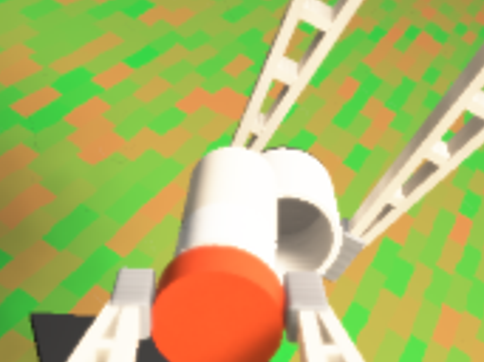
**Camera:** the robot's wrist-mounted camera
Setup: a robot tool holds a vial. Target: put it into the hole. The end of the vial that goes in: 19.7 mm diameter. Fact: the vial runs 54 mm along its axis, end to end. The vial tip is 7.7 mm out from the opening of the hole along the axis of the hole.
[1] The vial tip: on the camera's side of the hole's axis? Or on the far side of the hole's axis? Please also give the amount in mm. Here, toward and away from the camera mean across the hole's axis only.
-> 19 mm to the camera's side
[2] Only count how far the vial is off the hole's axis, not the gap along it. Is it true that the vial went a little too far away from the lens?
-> No
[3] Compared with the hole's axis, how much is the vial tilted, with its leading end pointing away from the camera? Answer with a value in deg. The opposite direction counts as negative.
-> -3
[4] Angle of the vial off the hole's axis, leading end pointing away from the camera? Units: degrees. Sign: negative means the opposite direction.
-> -3
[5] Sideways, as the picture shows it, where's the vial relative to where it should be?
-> Too far left
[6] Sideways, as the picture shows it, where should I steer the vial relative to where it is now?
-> Further right
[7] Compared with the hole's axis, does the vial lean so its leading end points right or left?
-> Right
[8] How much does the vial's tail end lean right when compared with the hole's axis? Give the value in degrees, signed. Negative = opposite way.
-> -3
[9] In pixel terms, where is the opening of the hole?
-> x=286, y=239
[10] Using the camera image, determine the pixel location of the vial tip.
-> x=233, y=184
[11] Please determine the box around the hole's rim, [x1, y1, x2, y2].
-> [238, 197, 333, 280]
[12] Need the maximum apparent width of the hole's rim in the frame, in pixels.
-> 95
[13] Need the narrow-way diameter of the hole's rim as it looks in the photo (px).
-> 82
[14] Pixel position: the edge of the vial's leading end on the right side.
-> x=272, y=183
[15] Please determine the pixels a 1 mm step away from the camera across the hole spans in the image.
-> 3.6
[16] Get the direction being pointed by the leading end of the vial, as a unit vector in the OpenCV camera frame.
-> [0.10, -0.52, 0.85]
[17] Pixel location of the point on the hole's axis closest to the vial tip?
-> x=287, y=255
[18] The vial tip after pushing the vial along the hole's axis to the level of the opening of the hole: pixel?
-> x=233, y=170
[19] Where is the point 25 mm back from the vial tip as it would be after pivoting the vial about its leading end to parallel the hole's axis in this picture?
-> x=232, y=236
